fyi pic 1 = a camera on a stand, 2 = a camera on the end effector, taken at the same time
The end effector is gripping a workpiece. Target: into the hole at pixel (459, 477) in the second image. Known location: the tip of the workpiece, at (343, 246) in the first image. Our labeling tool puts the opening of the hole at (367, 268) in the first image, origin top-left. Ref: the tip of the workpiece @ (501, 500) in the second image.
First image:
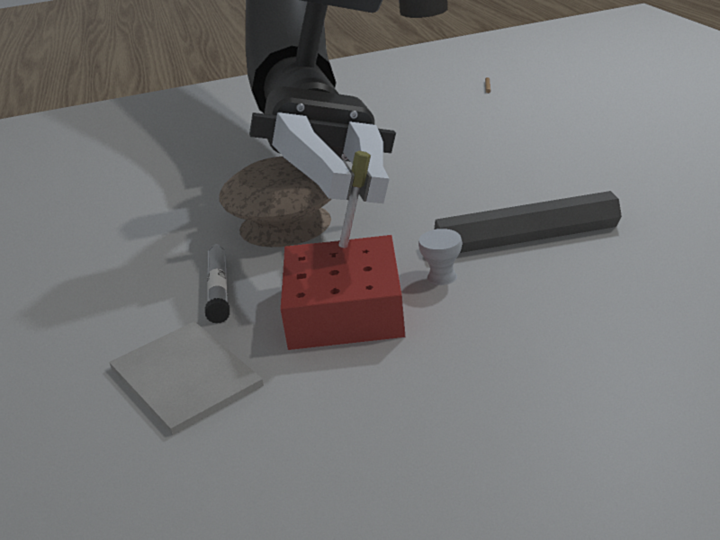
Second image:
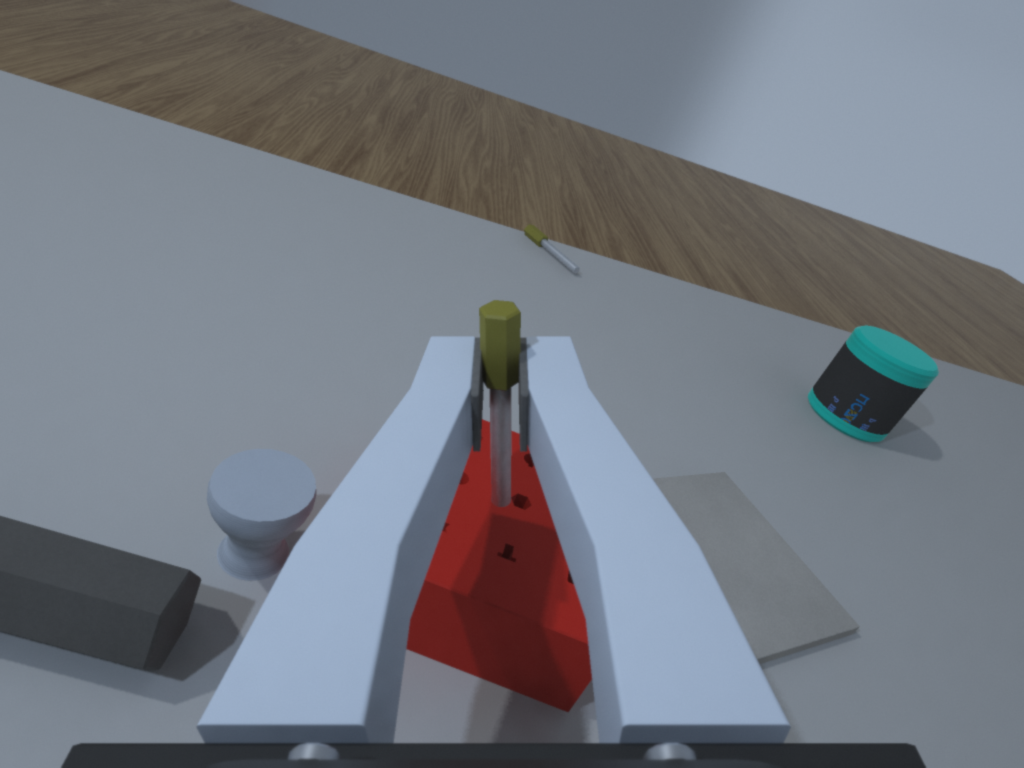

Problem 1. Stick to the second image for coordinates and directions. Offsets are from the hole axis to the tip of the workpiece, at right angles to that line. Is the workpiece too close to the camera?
Yes.
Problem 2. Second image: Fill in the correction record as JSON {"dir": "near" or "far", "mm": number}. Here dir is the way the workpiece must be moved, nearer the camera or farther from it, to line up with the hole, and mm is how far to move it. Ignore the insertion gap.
{"dir": "far", "mm": 12}
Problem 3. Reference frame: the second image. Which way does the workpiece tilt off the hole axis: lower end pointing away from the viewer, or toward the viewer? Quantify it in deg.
Away, 5°
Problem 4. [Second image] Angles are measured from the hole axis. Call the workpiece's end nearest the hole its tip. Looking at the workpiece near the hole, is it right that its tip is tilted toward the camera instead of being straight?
No
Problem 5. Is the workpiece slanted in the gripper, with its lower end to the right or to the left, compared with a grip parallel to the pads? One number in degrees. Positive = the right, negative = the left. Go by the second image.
0
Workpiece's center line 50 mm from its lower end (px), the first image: (361, 161)
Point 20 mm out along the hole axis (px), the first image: (363, 236)
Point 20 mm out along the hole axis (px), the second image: (480, 422)
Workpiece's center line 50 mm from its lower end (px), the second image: (500, 327)
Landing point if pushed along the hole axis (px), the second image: (490, 524)
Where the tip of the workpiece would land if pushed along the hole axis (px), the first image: (344, 259)
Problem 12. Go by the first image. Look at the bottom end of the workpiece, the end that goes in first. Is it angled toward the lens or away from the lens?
toward
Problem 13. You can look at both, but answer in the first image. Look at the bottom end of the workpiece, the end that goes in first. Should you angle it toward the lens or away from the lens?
away
